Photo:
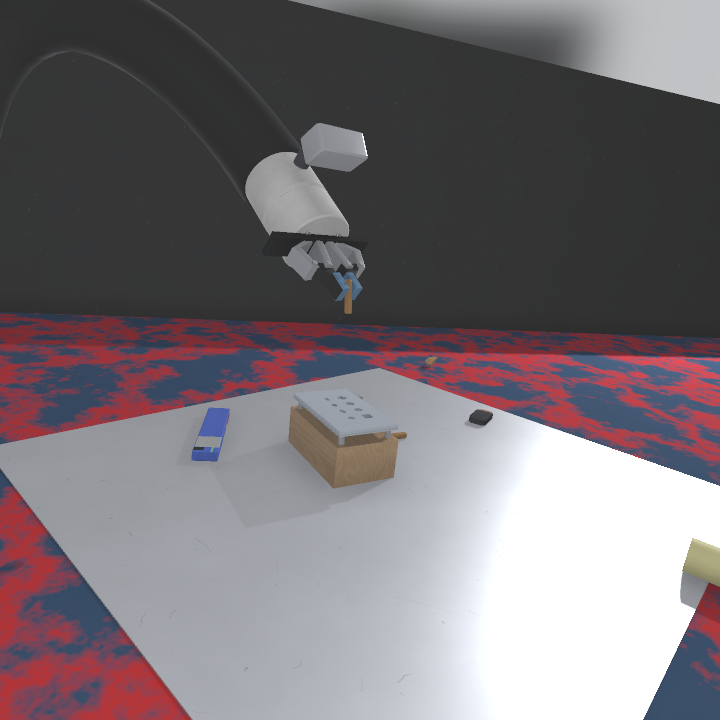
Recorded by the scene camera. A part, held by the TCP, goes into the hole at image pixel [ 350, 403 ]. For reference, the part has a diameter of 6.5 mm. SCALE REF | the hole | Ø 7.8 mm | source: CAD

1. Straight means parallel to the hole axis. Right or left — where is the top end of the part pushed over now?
It is pushed over to the left.
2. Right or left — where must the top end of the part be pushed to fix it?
It must be pushed to the right.
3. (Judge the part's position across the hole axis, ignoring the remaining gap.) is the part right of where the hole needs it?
no
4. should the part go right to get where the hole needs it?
yes
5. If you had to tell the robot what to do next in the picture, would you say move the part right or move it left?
I'd say move it right.
